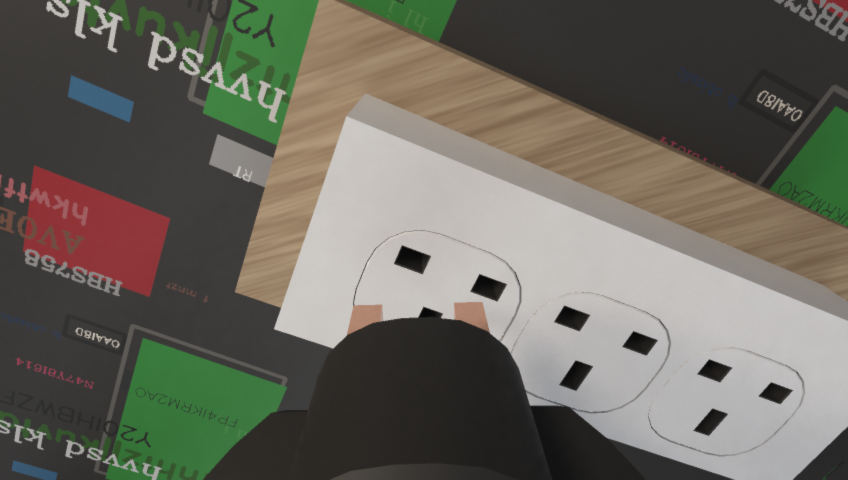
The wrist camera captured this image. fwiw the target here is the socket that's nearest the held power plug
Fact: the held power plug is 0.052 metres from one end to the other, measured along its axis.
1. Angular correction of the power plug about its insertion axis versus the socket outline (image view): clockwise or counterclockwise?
clockwise
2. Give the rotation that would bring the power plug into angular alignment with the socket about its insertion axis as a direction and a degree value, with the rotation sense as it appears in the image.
clockwise 24 deg
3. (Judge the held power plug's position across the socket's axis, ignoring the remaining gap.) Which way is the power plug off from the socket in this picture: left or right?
left
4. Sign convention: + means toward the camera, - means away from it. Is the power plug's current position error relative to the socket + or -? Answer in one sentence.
The error is +.
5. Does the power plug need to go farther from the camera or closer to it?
Farther from the camera, by 1.8 mm.
